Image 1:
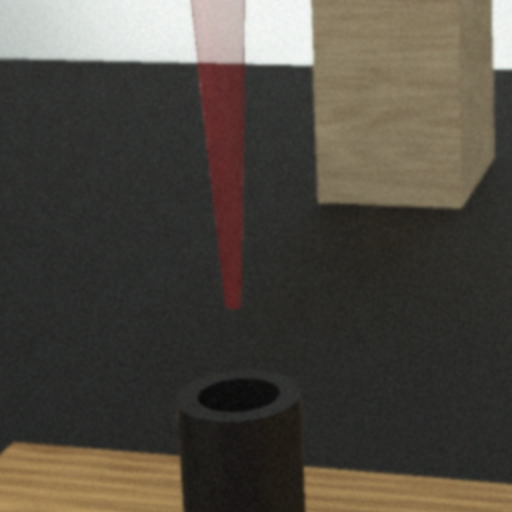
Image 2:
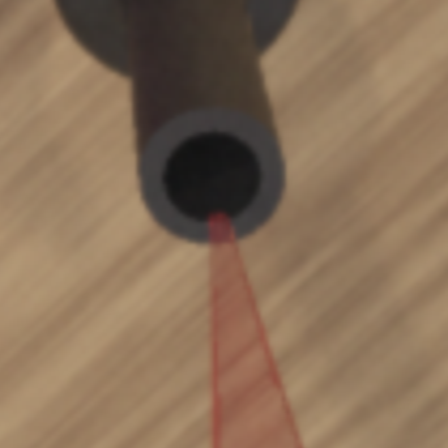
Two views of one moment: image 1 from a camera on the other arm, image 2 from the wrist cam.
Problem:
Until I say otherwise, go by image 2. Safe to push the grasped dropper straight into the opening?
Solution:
Yes. It's lined up and straight, so guide it straight in.
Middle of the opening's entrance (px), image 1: (238, 394)
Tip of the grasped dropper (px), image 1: (233, 306)
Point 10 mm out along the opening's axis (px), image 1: (234, 309)
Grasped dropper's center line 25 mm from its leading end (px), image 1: (222, 82)
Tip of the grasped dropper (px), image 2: (219, 221)
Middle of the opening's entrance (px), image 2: (212, 177)
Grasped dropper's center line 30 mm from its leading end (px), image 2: (245, 382)
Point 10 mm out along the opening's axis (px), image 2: (219, 220)
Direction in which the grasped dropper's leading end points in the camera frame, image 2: [0.00, -0.31, 0.95]
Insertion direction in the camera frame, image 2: [0.00, -0.30, 0.95]
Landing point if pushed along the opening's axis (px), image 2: (211, 176)
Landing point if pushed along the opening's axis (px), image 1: (238, 395)
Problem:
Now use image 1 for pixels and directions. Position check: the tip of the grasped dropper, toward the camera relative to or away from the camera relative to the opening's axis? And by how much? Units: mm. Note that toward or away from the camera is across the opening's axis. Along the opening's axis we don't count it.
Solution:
Toward, 0.1 mm
